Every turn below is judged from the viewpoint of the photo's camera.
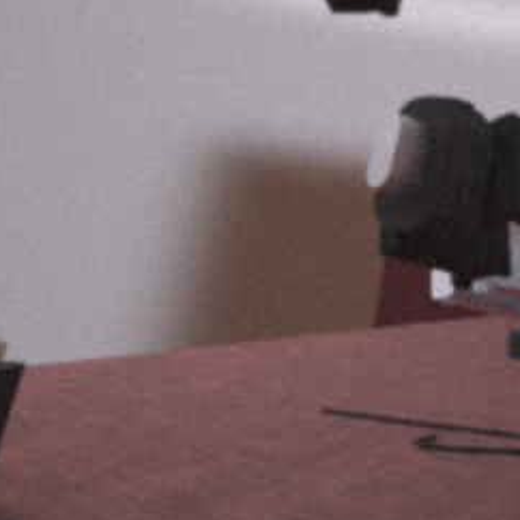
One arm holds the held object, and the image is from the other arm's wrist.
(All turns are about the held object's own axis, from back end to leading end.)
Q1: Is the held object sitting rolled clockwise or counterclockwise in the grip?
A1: Clockwise
